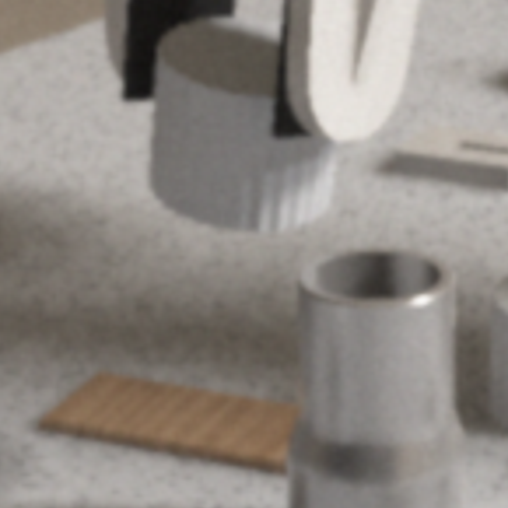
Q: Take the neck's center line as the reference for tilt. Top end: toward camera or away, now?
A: toward
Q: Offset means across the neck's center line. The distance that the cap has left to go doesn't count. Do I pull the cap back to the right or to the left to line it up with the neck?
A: right
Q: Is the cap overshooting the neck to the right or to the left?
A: left
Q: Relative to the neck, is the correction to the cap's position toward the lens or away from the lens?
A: Toward the lens
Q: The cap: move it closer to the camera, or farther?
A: Closer
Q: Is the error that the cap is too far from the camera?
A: Yes
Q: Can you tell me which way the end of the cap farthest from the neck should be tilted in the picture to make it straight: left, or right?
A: Left
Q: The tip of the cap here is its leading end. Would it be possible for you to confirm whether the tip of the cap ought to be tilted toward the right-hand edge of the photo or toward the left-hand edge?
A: It ought to be tilted toward the right-hand edge.
